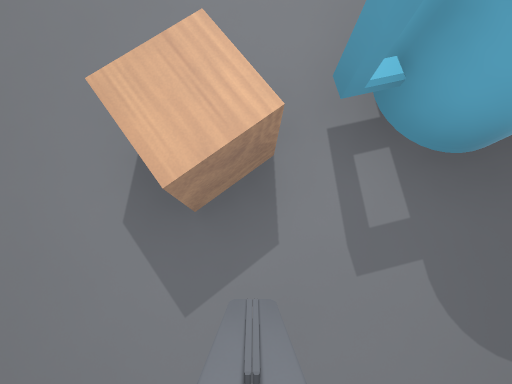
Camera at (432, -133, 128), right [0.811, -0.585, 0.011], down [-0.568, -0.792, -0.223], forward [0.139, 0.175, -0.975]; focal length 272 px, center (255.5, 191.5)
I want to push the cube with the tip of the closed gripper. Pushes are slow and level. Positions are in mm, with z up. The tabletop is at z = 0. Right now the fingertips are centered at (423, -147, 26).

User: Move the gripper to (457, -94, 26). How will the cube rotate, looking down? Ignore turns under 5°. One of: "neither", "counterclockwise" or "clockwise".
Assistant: counterclockwise

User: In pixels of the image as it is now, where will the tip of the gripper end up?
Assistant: (246, 135)

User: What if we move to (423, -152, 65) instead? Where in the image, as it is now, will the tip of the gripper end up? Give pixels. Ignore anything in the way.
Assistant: (267, 358)

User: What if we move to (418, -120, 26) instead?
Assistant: (200, 246)

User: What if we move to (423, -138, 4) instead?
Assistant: (240, 276)
